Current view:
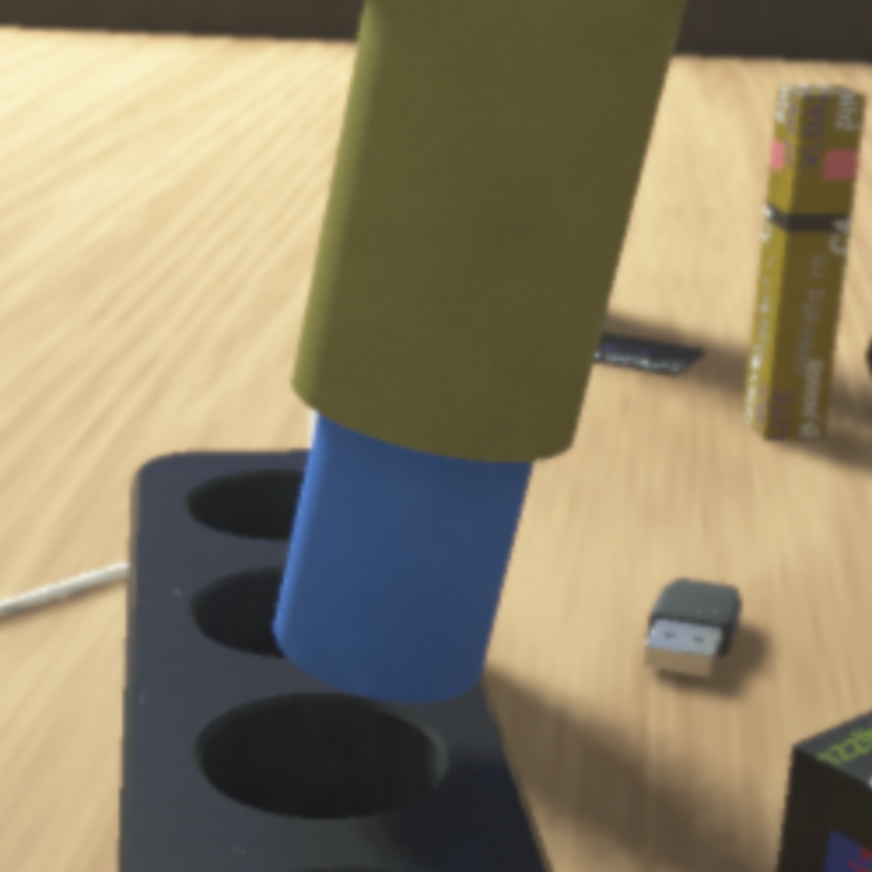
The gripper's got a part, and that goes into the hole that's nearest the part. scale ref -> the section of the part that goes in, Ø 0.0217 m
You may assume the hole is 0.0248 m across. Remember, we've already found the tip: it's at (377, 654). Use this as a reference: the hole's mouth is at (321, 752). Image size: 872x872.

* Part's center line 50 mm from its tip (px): (485, 174)
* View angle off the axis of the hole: 61 degrees
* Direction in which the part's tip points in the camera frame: [-0.19, 0.92, 0.34]
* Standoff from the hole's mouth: 9.7 mm
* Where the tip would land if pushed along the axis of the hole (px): (374, 738)

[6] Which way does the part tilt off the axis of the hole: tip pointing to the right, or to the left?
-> Left

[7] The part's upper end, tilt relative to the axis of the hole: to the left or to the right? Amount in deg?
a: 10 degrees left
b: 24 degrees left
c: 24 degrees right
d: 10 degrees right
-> d

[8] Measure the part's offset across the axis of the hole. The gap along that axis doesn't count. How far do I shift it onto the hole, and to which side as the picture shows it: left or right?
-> 5.4 mm to the left

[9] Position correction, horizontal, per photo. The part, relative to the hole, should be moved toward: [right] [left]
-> Left

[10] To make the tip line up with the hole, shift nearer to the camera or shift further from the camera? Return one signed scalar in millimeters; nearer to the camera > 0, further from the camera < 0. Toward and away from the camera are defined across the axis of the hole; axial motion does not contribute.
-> 3.3

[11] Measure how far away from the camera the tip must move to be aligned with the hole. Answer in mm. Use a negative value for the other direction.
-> -3.3

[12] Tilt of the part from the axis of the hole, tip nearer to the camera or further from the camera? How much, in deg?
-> Nearer, 1 degree
